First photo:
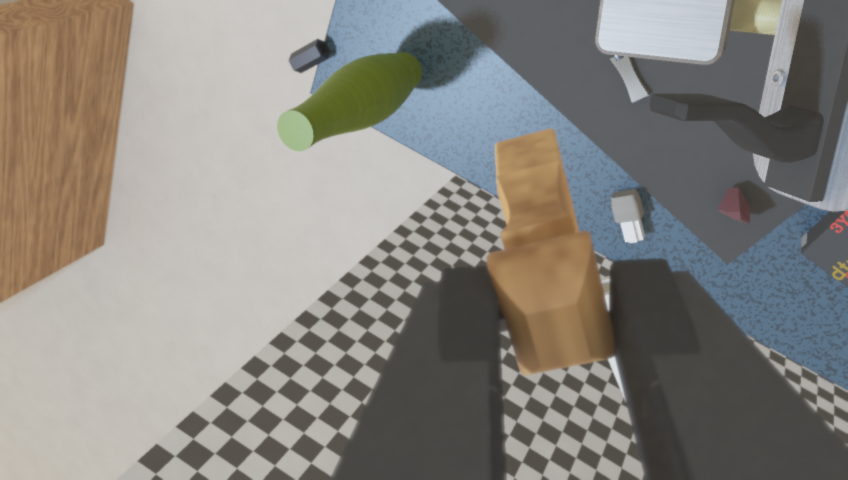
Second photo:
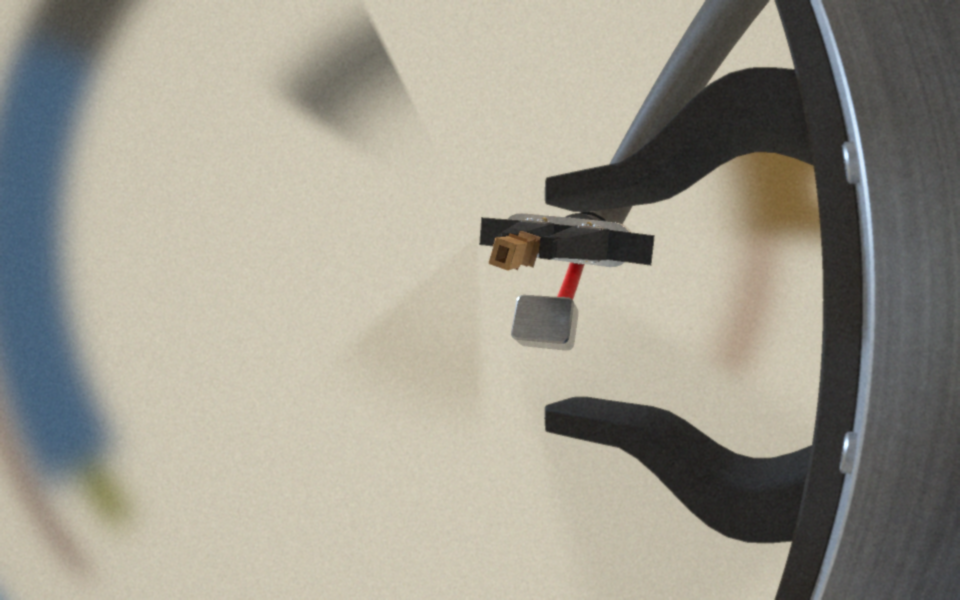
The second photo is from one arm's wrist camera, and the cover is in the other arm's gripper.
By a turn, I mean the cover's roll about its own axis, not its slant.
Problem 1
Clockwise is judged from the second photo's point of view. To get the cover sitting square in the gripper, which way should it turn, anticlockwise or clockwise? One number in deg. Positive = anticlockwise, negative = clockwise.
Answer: 12
